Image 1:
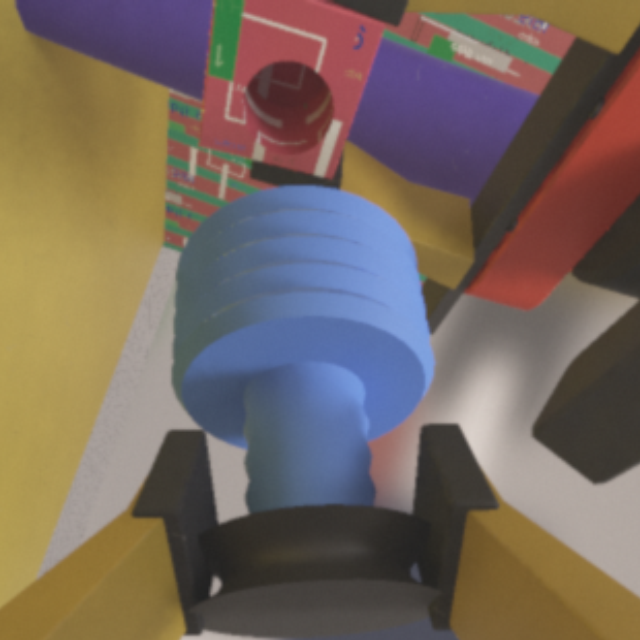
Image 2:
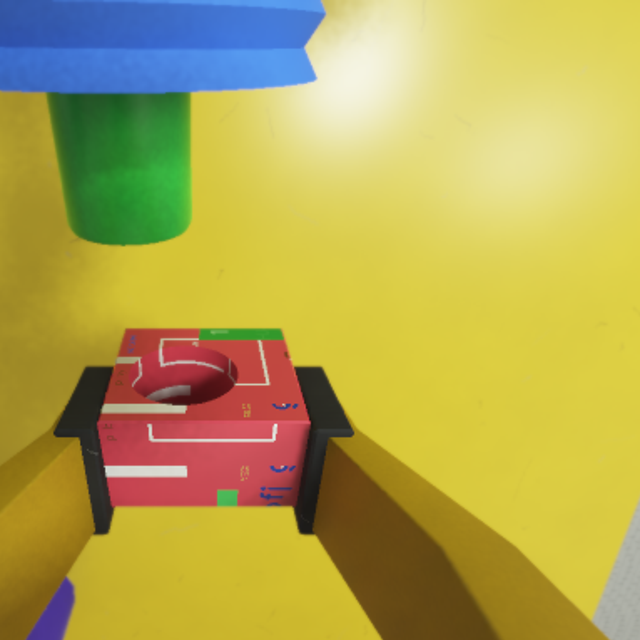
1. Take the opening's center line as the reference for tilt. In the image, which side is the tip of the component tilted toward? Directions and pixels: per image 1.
Left
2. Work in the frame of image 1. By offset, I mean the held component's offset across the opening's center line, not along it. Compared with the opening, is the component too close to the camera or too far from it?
Too far
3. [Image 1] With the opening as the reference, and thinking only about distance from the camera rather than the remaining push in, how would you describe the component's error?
Further from the camera than the target
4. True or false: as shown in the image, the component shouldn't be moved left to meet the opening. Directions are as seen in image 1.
False
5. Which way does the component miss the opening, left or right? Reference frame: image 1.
right
